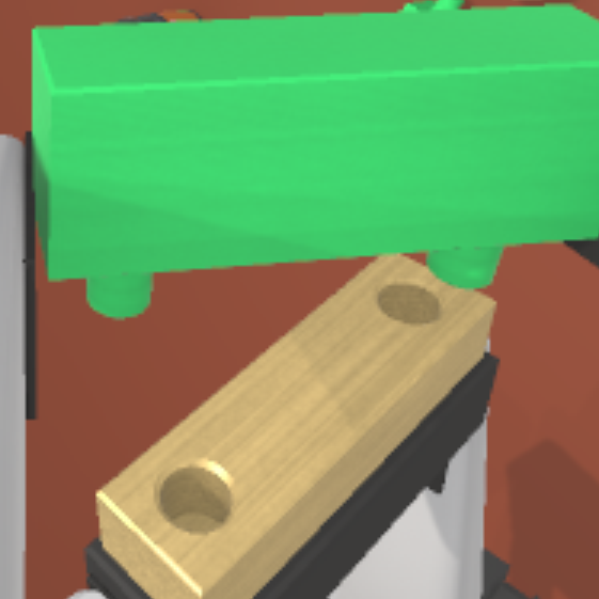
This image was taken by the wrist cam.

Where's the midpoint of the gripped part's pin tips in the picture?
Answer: (291, 286)
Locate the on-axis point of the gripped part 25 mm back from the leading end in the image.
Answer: (331, 86)
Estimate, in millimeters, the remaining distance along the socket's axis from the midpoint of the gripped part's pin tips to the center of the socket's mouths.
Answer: 12.0 mm
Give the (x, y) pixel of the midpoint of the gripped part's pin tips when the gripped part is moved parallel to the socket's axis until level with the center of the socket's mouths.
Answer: (287, 360)
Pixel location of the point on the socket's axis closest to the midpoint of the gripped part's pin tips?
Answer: (320, 311)
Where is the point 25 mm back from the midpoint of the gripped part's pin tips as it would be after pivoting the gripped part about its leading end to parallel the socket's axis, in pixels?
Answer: (304, 93)
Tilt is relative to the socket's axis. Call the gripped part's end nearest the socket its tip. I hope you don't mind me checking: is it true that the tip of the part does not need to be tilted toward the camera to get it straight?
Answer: Yes
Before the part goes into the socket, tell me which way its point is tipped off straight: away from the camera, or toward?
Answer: Toward
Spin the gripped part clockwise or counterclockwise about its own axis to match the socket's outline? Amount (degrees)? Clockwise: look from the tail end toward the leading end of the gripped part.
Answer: counterclockwise, 31.6°
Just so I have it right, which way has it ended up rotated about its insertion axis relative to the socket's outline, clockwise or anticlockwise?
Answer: Clockwise
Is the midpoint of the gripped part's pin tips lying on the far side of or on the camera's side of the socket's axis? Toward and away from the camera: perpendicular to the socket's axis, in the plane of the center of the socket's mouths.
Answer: far side
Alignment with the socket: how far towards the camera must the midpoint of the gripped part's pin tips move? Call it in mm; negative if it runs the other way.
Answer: 3.4
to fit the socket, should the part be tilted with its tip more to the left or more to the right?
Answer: right
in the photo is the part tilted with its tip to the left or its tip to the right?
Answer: left
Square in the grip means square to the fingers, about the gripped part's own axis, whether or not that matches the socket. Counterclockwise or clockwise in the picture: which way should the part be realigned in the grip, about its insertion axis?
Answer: clockwise
